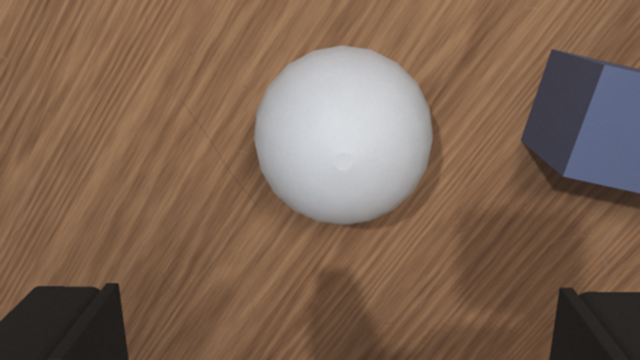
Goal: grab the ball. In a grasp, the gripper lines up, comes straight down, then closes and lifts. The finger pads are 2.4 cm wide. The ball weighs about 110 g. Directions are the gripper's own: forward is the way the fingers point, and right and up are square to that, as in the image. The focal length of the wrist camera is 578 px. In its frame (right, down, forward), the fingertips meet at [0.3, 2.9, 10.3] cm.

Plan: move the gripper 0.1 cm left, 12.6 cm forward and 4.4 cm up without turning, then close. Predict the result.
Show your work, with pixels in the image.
Open fingertips: [231, 33] and [440, 33]
Their height above the table: 4.7 cm
Way in: clear.
The fingers overlap it by 0.8 cm from their tips.
They only catch its edge, so the first finger pushes it aside.
Answer: A finger catches its edge, and pushes it aside.
